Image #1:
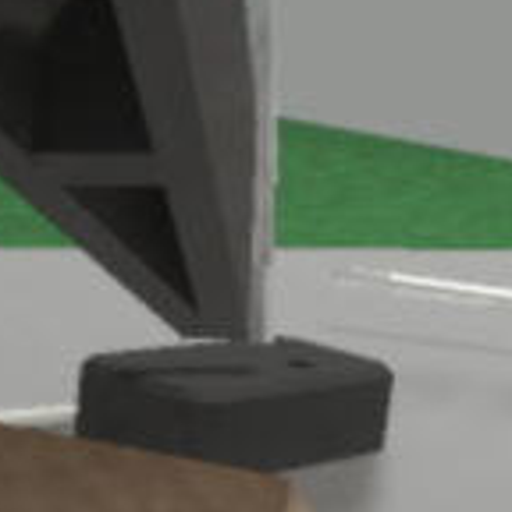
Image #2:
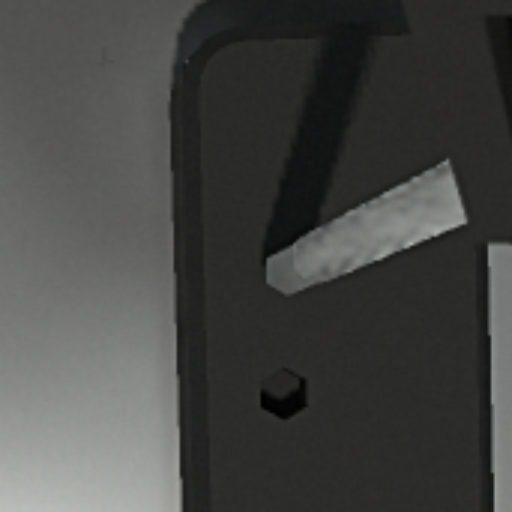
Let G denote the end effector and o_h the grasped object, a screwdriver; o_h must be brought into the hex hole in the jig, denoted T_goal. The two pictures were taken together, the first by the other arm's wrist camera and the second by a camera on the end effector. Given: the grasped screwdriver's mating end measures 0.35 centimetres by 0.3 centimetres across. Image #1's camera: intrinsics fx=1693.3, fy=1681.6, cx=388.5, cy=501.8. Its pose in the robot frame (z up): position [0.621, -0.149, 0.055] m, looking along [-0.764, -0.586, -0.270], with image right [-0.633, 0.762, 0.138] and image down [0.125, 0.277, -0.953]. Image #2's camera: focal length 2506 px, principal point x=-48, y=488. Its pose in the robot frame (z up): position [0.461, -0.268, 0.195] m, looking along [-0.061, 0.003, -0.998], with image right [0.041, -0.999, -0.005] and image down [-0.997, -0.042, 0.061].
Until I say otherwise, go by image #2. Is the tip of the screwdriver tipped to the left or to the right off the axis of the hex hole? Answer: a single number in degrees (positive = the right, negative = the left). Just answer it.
-4.9

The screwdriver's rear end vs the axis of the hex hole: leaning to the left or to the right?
Right

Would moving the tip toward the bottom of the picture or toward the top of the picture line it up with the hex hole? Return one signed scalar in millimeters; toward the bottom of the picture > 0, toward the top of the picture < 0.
8.8

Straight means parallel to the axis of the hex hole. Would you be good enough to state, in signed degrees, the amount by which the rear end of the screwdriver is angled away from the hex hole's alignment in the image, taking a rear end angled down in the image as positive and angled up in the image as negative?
-4.3°

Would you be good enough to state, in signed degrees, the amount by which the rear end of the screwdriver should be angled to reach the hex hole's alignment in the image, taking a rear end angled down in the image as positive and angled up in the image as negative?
+4.3°

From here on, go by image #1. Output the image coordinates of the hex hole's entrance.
x=299, y=364

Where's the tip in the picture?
x=259, y=343

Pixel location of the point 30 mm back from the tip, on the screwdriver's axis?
x=260, y=98

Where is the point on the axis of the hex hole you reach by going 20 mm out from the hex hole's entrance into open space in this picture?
x=319, y=211

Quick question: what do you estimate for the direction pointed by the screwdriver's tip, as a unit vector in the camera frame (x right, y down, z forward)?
[-0.03, 0.96, 0.28]

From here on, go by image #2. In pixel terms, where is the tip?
x=287, y=271

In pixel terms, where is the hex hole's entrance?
x=284, y=393

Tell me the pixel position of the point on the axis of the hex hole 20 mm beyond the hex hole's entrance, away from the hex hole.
x=322, y=401

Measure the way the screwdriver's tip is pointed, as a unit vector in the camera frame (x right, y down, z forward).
[-0.08, 0.01, 1.00]

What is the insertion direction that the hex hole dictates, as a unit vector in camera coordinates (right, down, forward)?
[0.01, -0.06, 1.00]

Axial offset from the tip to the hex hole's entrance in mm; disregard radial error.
3.5 mm

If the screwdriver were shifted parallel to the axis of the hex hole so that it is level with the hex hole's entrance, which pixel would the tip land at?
x=280, y=272

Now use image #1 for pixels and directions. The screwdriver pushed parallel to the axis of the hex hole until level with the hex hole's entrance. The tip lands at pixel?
x=256, y=370

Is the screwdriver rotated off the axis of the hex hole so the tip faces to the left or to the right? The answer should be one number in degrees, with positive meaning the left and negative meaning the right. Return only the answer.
-6.5

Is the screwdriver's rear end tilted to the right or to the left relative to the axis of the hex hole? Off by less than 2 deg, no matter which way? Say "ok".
Left
